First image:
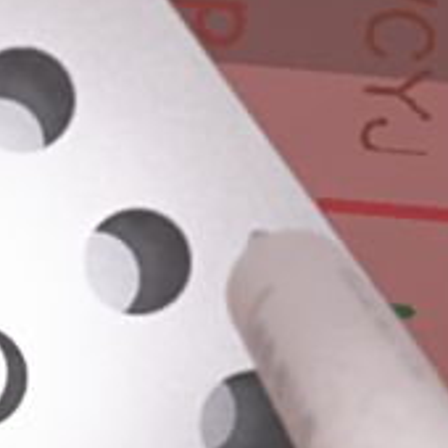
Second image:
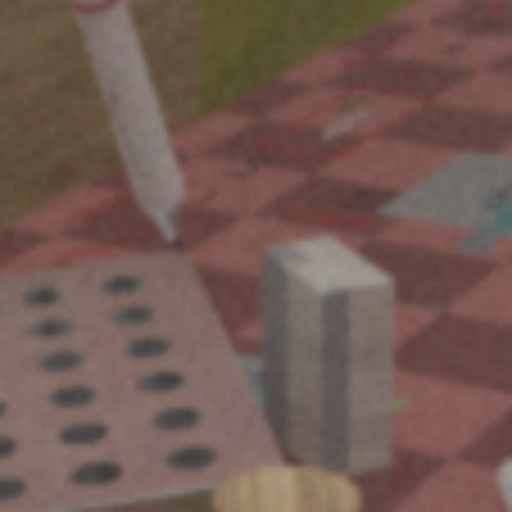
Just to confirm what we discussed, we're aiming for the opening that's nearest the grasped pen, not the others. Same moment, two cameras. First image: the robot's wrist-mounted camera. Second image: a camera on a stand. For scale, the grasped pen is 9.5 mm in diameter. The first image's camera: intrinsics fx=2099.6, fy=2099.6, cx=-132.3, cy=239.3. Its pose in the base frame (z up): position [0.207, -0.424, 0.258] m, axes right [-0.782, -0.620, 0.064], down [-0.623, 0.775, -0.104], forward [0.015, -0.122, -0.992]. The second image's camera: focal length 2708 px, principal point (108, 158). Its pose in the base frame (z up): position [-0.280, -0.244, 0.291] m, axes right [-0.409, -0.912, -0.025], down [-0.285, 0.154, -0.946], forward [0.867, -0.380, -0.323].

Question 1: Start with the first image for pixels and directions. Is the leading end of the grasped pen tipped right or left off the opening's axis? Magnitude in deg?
0°
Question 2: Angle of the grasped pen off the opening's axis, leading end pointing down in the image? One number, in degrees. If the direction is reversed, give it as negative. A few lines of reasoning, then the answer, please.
Leading end at (256, 235)
30 mm back along its center line: (337, 366)
If it were straight, that would be at (337, 210)
The difference has a component of 155.4 px down in the image
At about 15.34 px/mm, that's 155.4 / 15.34 = 10.1 mm
Its back end leans asin(10.1 / 30) = 20° that way, so its leading end points up in the image
Answer: -20
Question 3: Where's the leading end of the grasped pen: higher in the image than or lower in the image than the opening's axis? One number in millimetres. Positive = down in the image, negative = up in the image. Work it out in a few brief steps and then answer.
Leading end at (256, 235), opening at (137, 261)
Gap along the axis ≈ 38.6 mm
Pushed straight in, it lands at (186, 257)
Its miss has a component of 3.9 px up in the image
Scale that way ≈ 10.25 px/mm
Offset = 3.9 / 10.25 = 0.4 mm
Answer: -0.4
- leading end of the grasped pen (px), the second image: (177, 248)
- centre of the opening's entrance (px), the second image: (176, 418)
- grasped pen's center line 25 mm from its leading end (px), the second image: (147, 154)
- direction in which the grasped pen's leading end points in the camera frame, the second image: [0.25, 0.76, 0.59]
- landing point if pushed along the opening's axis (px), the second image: (197, 420)
